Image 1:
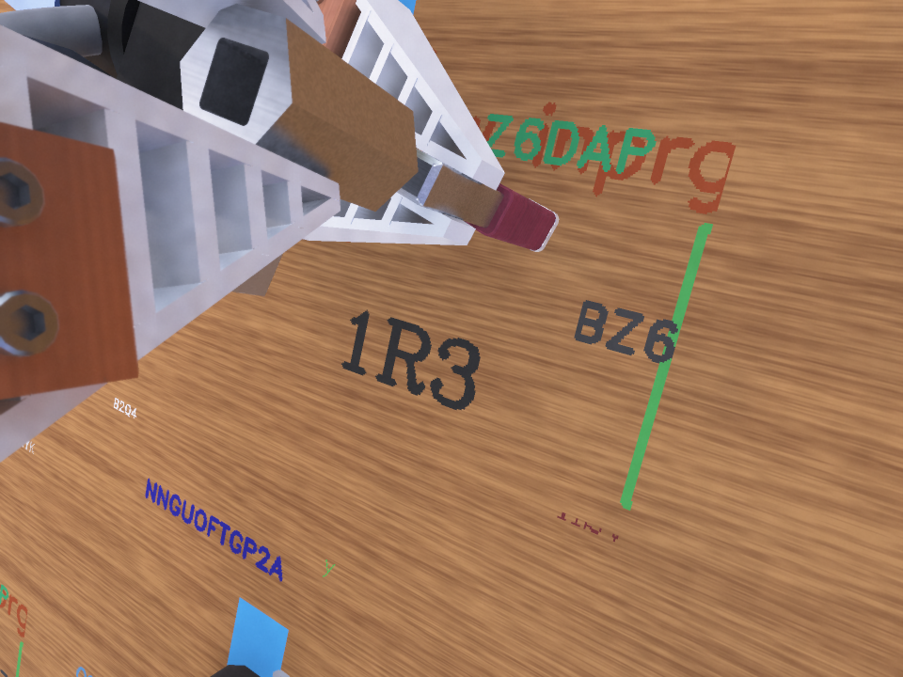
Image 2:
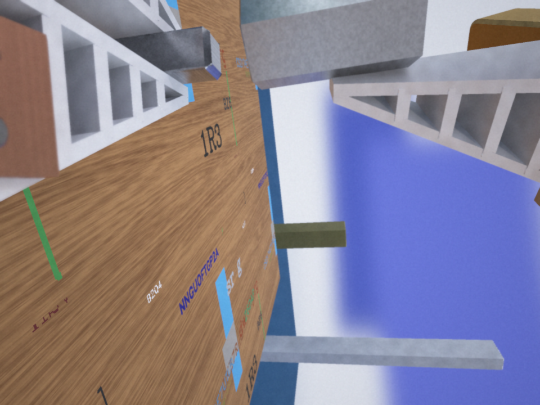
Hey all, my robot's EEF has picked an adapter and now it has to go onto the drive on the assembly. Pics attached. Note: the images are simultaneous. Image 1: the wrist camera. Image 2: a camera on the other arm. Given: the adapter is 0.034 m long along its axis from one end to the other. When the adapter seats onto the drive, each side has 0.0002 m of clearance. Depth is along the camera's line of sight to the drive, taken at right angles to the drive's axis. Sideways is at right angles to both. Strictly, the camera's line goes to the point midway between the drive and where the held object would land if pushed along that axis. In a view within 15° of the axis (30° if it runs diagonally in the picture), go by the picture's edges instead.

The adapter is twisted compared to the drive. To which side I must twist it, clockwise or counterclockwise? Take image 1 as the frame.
Clockwise
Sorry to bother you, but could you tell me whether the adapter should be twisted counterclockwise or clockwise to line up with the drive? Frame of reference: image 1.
Clockwise
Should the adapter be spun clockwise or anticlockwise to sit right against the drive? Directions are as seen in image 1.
clockwise
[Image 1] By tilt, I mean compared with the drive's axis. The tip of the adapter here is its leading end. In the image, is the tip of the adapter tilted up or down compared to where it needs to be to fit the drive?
down
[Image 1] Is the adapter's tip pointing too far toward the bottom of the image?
Yes
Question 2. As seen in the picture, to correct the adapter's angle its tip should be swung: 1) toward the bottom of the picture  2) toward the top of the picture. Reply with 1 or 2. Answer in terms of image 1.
2
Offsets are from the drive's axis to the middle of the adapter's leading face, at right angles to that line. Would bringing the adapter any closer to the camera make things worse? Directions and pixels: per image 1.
No
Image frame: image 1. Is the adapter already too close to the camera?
No
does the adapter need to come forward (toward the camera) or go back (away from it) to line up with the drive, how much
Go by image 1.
forward, 3.8 mm
